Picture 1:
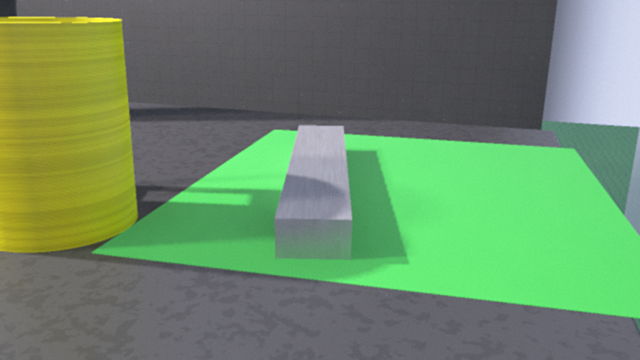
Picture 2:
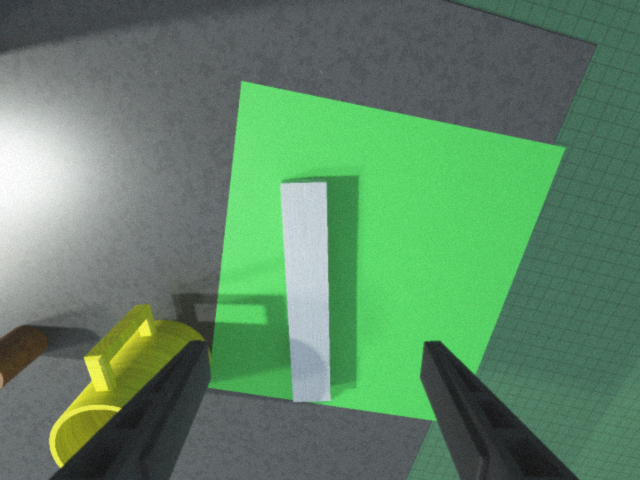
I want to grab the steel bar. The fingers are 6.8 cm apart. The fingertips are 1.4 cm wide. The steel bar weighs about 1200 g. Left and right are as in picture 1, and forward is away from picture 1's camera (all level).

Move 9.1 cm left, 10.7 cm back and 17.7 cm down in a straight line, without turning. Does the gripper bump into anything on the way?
Yes.
